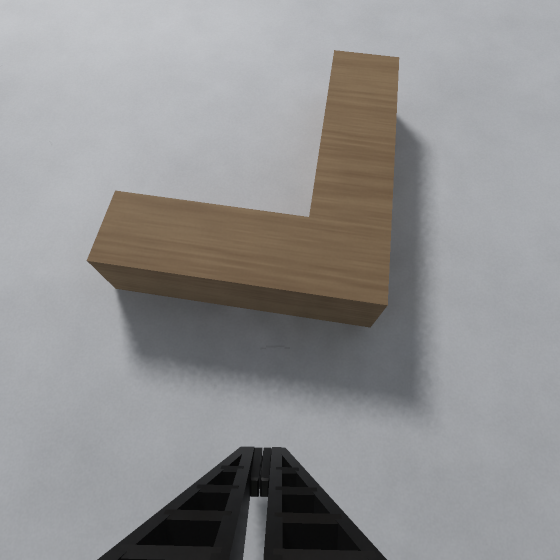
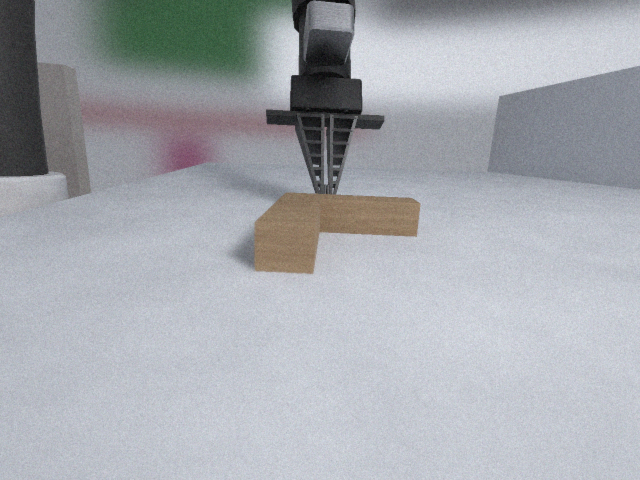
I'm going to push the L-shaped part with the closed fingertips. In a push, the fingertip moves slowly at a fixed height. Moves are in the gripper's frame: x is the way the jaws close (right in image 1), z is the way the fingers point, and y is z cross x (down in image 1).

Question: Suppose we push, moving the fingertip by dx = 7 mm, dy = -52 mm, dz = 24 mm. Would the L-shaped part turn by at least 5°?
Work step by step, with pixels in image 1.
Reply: The push goes from (263, 455) to (291, 272).
In image 1, it goes mostly up.
The center of mass is at (299, 204).
The push's line passes through the center of mass.
Pushing up, through the center of mass, slides it with almost no turn.
Answer: No.
